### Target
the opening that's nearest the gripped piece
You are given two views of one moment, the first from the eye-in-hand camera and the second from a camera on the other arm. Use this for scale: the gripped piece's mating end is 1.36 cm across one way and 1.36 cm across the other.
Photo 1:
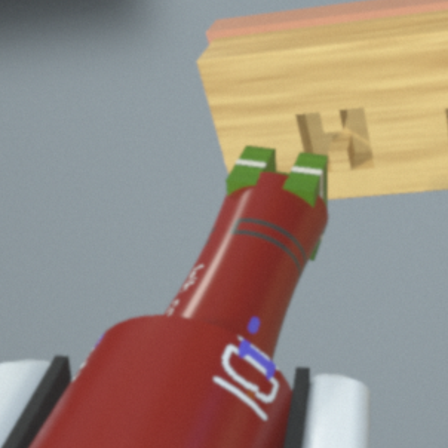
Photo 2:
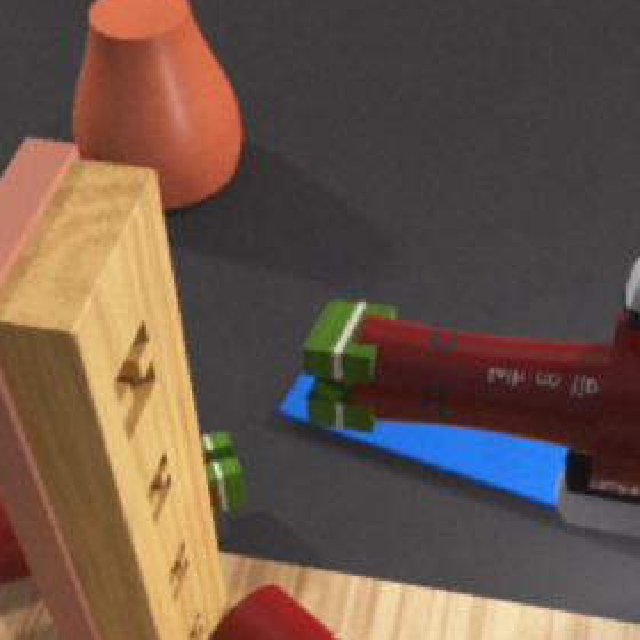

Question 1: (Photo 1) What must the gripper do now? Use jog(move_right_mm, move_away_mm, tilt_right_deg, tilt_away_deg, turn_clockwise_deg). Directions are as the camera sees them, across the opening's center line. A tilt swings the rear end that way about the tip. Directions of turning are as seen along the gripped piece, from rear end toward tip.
jog(5.8, 5.4, 3, -5, -12)

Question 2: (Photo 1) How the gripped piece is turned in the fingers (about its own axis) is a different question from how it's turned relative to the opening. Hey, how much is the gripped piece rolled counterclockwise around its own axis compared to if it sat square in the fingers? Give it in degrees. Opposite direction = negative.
1
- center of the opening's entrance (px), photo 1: (335, 141)
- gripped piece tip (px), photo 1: (288, 182)
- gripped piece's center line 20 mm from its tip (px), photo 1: (251, 264)
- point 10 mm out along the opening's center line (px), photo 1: (328, 167)
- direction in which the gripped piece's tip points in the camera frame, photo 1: [0.18, -0.51, 0.84]
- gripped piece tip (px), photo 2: (317, 361)
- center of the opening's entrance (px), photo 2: (136, 381)
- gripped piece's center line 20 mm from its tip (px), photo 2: (448, 378)
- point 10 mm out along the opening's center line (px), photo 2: (197, 391)
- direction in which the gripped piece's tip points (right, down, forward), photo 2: [-0.94, -0.17, 0.29]
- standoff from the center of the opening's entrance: 27.1 mm
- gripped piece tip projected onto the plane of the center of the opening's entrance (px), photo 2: (148, 334)
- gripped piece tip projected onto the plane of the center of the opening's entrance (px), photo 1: (314, 110)
